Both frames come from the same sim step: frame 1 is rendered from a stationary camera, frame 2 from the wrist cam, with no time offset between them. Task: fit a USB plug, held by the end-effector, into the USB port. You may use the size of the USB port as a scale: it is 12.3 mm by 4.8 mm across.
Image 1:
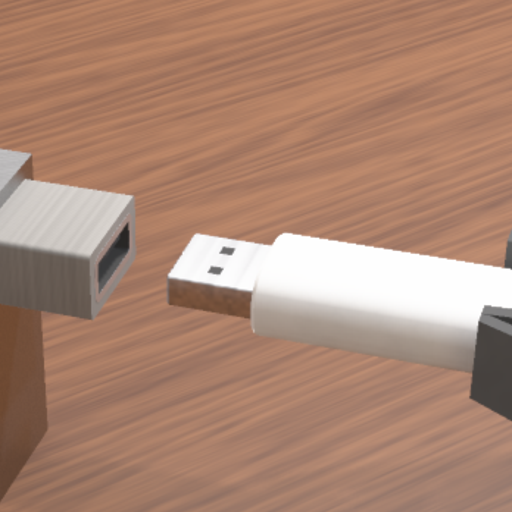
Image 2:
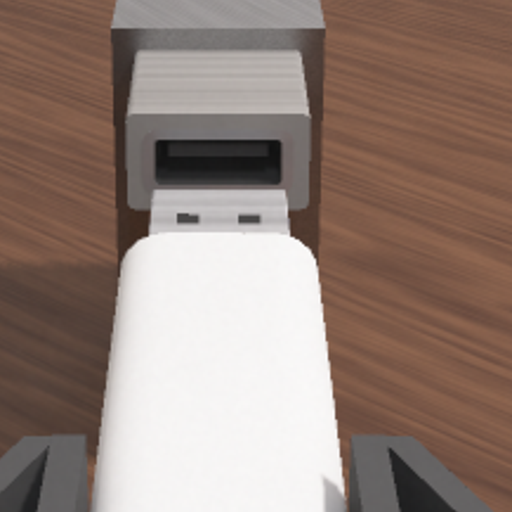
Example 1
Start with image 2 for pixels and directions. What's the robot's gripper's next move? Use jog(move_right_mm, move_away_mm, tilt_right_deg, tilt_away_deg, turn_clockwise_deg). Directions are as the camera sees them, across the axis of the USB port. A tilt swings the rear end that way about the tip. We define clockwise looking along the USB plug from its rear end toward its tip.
jog(-0.1, 0.0, 0, 0, 0)
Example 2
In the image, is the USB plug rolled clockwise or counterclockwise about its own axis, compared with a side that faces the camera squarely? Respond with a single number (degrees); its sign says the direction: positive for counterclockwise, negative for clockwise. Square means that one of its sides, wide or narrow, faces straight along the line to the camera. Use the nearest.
0
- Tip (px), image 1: [180, 268]
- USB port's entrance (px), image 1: [113, 257]
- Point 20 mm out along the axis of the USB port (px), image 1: [255, 281]
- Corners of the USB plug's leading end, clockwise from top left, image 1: [194, 232], [194, 260], [166, 305], [166, 276]
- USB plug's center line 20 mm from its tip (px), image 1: [325, 292]
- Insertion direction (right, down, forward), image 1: [-0.94, -0.18, 0.27]
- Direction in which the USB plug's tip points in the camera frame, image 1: [-0.94, -0.19, 0.27]
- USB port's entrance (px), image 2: [218, 162]
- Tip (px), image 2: [219, 210]
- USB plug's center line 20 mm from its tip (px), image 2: [218, 336]
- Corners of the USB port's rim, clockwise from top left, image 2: [153, 139], [282, 139], [281, 184], [154, 184]
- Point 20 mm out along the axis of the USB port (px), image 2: [218, 270]
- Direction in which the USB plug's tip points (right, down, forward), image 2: [0.00, -0.35, 0.93]
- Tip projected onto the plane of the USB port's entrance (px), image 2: [219, 162]
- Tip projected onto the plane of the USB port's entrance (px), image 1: [113, 257]
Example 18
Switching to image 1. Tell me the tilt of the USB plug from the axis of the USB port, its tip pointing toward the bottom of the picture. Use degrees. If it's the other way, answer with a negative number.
0
